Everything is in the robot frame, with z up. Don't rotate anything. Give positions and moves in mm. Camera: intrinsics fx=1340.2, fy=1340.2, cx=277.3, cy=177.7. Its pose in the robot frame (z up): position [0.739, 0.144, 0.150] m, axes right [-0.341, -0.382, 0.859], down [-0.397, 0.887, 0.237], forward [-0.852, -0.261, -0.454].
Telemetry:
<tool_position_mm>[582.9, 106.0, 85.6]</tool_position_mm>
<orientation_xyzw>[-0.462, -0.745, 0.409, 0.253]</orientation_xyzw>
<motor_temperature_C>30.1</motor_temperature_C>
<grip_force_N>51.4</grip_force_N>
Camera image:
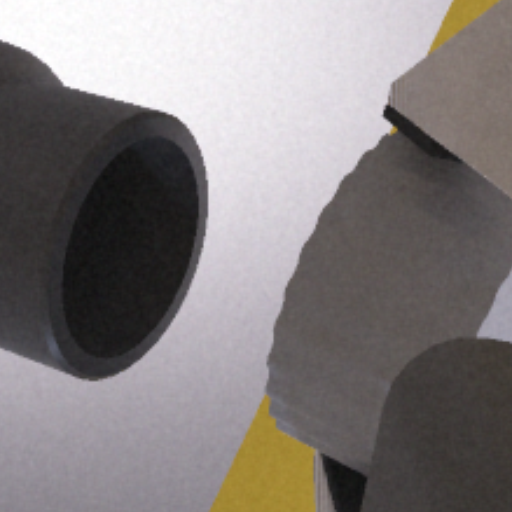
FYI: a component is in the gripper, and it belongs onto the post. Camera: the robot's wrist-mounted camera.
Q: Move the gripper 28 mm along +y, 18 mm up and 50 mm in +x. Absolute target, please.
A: [632.9, 134.0, 103.6]
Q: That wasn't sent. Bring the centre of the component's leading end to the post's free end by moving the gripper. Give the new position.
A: [595.8, 113.4, 61.9]
